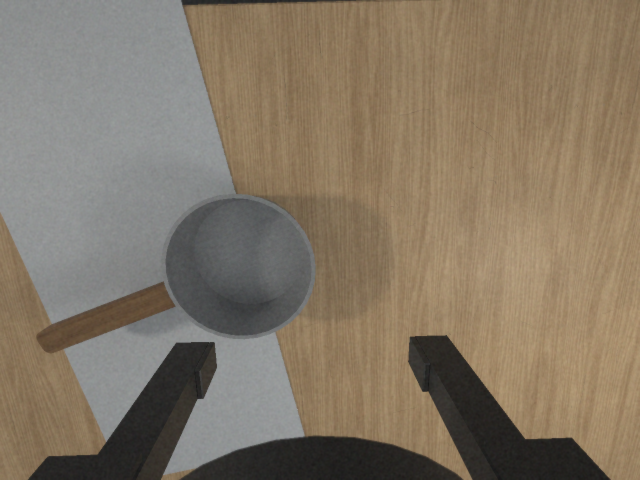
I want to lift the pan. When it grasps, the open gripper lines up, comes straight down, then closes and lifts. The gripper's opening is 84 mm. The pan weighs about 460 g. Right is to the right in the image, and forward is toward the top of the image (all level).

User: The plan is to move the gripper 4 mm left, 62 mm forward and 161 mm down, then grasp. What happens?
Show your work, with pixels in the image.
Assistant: Open fingertips: (255, 181) and (355, 179)
Their height above the table: 33 mm
Way in: clear.
Between the pads: nothing. They close 4 mm to the side of it.
Answer: The fingers miss it, and close on air.

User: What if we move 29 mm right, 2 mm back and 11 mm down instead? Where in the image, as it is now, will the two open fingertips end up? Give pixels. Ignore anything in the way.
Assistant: (285, 345) and (462, 340)

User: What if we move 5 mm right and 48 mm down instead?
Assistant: (248, 306) and (394, 302)
